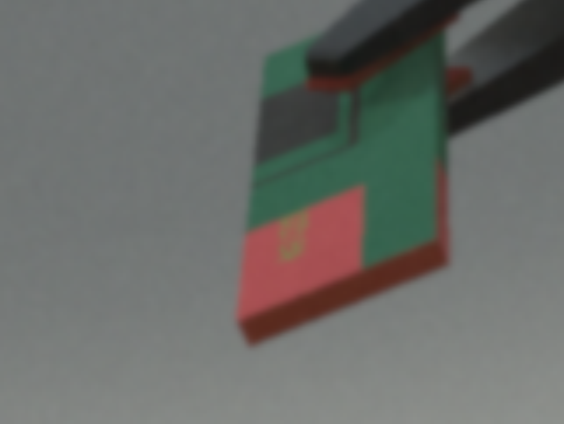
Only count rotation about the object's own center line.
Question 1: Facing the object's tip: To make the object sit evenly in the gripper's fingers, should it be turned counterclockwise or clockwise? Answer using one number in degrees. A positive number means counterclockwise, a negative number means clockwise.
-13
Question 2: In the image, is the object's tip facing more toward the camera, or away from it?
toward
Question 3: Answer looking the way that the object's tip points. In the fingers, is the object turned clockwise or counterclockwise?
clockwise
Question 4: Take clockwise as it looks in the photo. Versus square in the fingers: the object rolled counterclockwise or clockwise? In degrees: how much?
counterclockwise, 13 degrees
